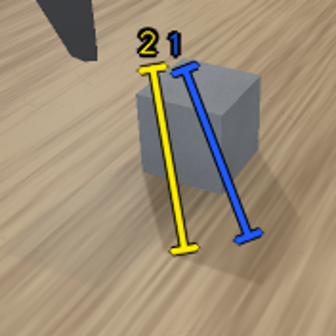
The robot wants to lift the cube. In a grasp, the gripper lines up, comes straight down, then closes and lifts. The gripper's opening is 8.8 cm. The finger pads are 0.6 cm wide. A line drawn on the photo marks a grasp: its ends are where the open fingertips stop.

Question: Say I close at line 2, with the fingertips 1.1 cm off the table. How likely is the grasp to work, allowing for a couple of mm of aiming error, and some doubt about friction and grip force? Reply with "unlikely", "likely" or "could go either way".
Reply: unlikely
